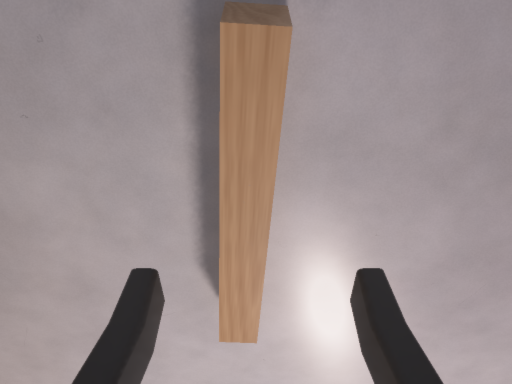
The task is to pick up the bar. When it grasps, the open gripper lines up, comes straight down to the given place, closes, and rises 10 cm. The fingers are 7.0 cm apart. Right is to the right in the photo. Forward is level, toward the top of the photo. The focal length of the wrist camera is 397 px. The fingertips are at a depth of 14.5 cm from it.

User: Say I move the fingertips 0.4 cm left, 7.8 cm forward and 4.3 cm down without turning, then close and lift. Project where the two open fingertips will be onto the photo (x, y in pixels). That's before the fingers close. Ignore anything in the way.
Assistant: (138, 30) and (351, 30)

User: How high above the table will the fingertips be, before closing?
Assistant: 1.6 cm

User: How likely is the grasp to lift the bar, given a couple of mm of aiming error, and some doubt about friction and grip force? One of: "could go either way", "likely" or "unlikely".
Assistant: likely

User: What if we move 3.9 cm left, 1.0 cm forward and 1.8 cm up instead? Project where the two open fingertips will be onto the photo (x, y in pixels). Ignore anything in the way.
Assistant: (21, 312) and (243, 312)

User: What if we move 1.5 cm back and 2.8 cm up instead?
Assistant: (152, 383) and (362, 383)
